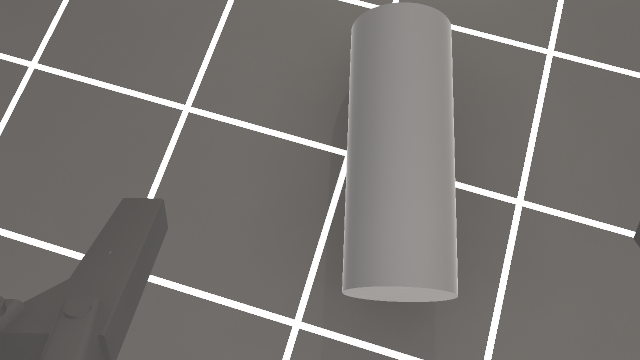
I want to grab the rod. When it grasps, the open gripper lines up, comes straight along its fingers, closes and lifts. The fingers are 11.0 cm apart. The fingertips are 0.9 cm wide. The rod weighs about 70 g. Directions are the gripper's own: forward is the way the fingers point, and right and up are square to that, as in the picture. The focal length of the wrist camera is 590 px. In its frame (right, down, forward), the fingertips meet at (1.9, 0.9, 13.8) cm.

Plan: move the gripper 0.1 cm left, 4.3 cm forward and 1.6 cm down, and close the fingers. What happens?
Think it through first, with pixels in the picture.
Open fingertips: (202, 177) and (557, 185)
Their height above the table: 1.8 cm
Way in: clear.
The fingers overlap it by 3.0 cm from their tips.
Width at the pads: 3.4 cm
Once gripped, the pads press on it about 5° from head-on.
Weight: about 70 g
Center of mass: (400, 153)
The pads can hold that.
Answer: It's held firmly, and lifts cleanly.

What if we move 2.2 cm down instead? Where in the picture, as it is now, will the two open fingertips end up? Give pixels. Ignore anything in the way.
(176, 285) and (612, 295)

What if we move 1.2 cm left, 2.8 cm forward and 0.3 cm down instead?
(148, 165) and (546, 173)

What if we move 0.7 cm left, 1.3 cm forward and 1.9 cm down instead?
(161, 244) and (571, 253)

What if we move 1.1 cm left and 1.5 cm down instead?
(129, 263) and (575, 273)

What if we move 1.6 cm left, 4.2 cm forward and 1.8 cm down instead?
(155, 183) and (509, 191)
